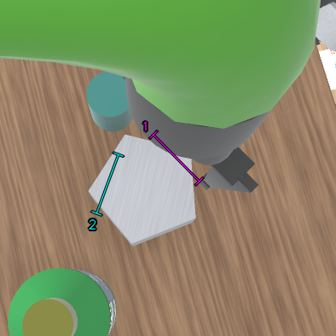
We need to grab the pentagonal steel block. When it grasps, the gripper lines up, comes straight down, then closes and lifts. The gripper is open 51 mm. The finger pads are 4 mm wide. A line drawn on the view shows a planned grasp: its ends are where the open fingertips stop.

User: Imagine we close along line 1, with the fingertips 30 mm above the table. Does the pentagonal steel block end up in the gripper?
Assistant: No
